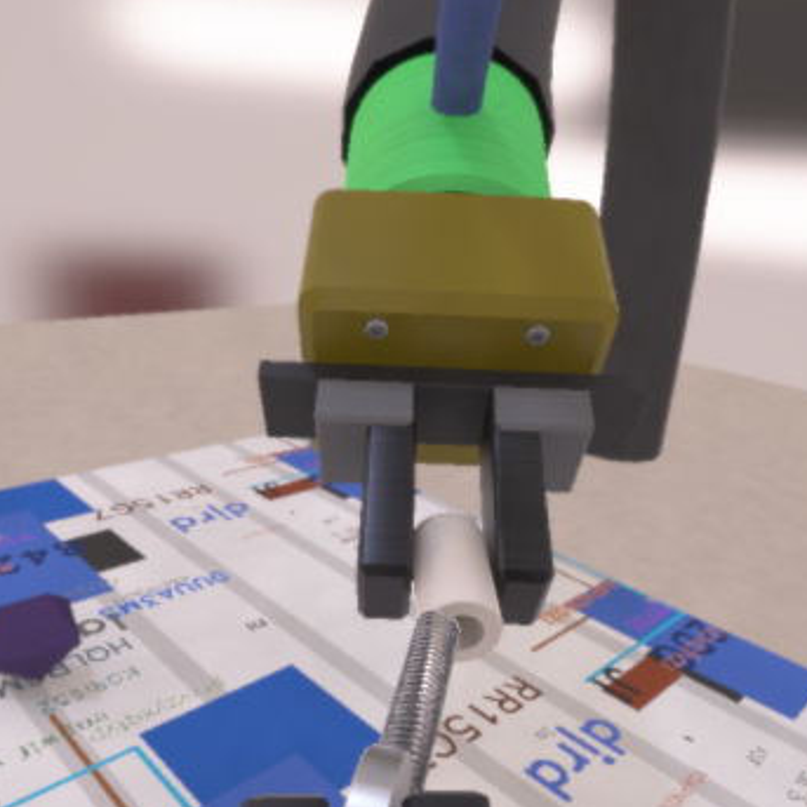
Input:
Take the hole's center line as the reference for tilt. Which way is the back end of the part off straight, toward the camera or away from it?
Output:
Toward the camera, by 4°.

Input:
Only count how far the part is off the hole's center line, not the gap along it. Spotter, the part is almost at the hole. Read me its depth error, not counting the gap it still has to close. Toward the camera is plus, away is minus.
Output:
+4.9 mm

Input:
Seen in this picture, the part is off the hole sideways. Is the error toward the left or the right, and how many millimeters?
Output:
Toward the left, 3.7 mm

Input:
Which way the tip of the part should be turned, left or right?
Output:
It should be turned to the left.

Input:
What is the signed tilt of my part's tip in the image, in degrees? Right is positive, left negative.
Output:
15°

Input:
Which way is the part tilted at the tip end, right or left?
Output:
Right
